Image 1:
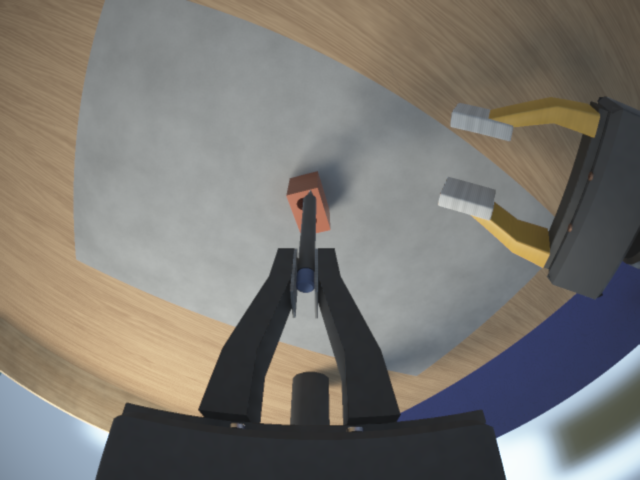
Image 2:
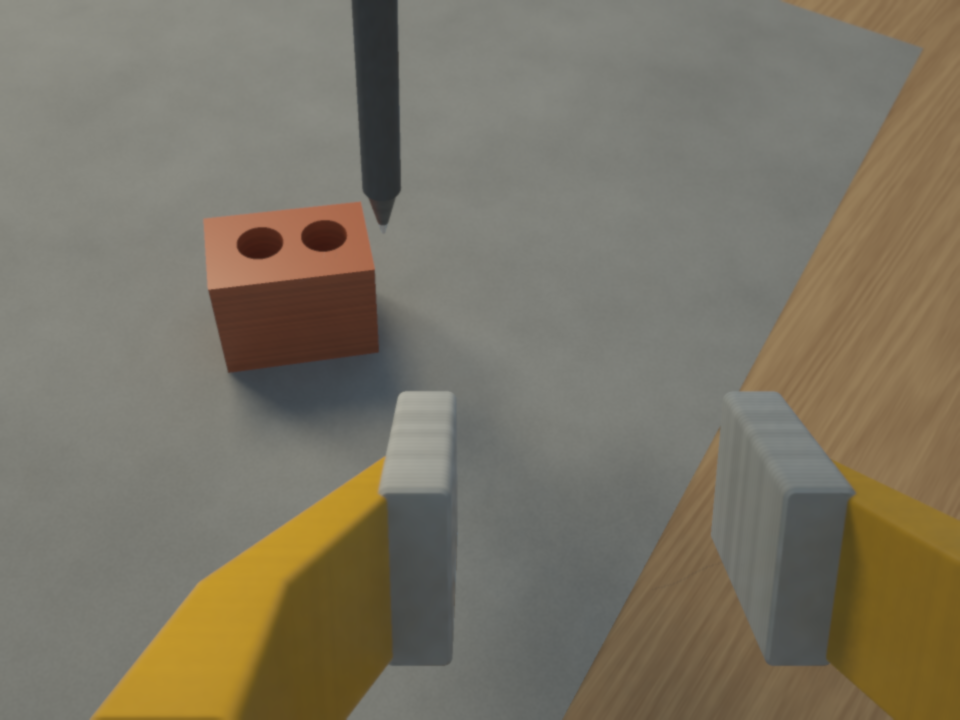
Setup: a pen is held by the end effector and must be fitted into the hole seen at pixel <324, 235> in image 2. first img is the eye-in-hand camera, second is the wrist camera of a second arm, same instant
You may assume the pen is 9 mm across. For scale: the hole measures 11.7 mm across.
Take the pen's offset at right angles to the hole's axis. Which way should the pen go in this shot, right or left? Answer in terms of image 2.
It should go left.
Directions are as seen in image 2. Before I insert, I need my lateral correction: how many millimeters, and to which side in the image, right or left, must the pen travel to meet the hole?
14.6 mm, left
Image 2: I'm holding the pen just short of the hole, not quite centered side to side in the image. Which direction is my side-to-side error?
Rightward.
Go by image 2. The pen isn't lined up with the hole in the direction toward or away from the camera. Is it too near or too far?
Too near
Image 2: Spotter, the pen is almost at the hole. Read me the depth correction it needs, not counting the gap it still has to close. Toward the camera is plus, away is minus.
-8.2 mm
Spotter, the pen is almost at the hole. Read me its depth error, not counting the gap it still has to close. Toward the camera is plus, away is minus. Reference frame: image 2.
+8.2 mm
